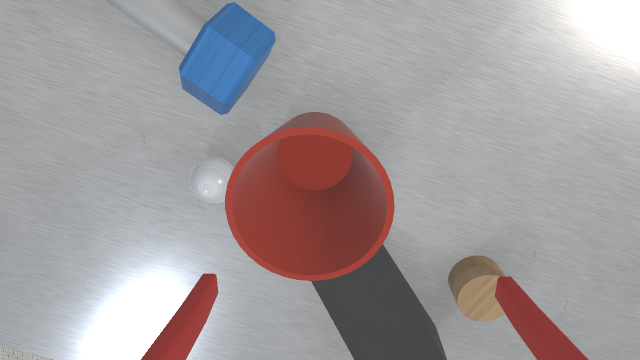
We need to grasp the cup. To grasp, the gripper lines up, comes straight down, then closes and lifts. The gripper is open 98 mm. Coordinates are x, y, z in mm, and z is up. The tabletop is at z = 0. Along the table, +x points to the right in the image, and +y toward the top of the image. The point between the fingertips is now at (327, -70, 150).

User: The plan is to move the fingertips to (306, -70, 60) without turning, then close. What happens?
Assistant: It's held firmly, and lifts cleanly.
